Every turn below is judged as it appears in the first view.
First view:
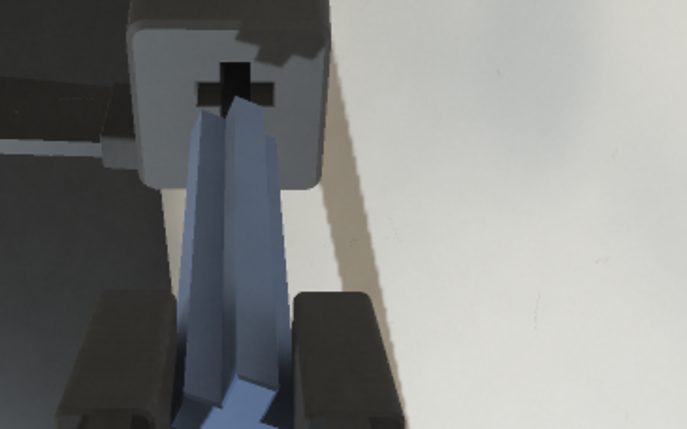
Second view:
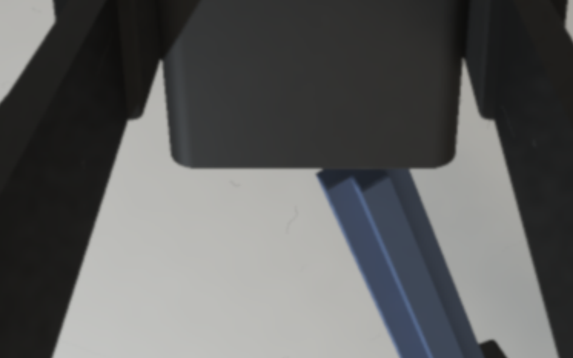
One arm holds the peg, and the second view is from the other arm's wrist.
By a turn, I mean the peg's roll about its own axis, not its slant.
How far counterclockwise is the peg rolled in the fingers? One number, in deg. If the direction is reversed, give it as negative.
-22
